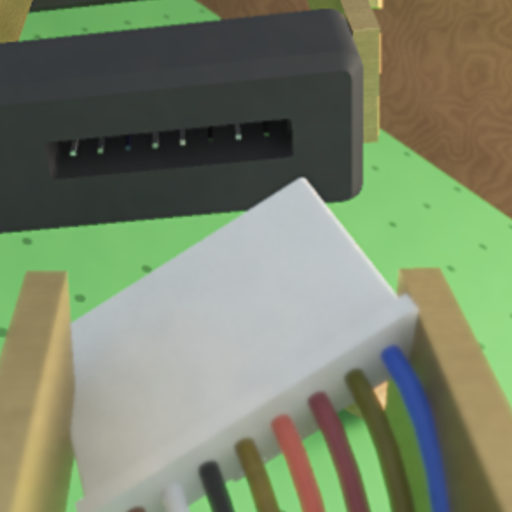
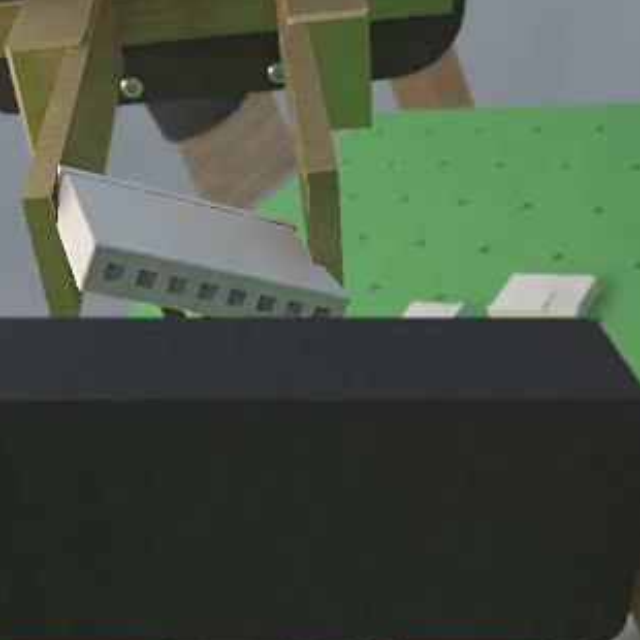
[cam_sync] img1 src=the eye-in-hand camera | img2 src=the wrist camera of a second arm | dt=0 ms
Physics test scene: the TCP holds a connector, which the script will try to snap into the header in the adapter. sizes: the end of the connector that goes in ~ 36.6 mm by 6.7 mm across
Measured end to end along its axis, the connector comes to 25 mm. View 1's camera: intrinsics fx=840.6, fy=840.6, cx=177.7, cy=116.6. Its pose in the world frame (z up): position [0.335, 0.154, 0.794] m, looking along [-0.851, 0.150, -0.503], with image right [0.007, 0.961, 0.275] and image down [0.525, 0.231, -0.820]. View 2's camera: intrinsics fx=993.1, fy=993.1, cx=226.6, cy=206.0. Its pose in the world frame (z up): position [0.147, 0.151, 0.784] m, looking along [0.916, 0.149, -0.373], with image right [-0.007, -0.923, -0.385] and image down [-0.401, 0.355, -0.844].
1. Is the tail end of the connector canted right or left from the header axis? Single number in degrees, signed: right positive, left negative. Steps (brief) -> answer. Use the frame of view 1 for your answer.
Leading end at (186, 273)
20 mm back along its center line: (243, 394)
If it were straight, that would be at (187, 408)
The difference has a component of 56.1 px right
At about 9.75 px/mm, that's 56.1 / 9.75 = 5.8 mm
Its tail end leans asin(5.8 / 20) = 17° that way, so its leading end points left
So: 17

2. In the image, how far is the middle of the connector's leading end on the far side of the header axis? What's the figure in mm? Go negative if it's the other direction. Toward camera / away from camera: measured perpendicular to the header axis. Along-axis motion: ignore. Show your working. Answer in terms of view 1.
View 1: leading end at (186, 273), header at (169, 149)
View 2: leading end at (222, 295), header at (243, 415)
Let g be the gap along the axis, d the offset away from view 1's camera, and s the offset to the right in view 1
s ≈ 2.3 mm
In view 1 it looks 15.1 mm out along the axis: 0.57 g + 0.82 d - 0.01 s = 15.1
In view 2 it looks 15.1 mm out along the axis: 0.57 g - 0.82 d - 0.07 s = 15.1
Solving: g = 26.7 mm, d = -0.1 mm
So: -0.1

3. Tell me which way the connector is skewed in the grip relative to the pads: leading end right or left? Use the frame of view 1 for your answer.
left

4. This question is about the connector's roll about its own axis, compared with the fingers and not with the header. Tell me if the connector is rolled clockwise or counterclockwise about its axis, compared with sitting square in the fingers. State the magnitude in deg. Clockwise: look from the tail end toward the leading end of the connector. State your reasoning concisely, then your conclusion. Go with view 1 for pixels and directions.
Across its leading end, its midline runs from (59, 352) to (312, 193)
Square in the fingers, that would run from (36, 304) to (322, 244)
So it's rolled about 27° counterclockwise
So: counterclockwise, 27 deg

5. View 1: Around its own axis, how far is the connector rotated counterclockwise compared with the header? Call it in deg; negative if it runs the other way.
21

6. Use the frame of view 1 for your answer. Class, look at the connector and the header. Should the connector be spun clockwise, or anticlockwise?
clockwise

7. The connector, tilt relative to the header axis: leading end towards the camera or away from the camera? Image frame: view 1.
away

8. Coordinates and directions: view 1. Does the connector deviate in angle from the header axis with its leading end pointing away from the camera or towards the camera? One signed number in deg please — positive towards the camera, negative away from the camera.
-3
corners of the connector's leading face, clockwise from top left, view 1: (45, 337), (302, 174), (322, 210), (74, 367)
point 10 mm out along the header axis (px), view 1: (168, 190)
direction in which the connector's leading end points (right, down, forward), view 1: [-0.29, -0.47, 0.84]
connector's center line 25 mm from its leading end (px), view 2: (173, 216)
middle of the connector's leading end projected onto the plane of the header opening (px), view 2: (220, 416)
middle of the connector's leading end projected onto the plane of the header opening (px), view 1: (184, 149)
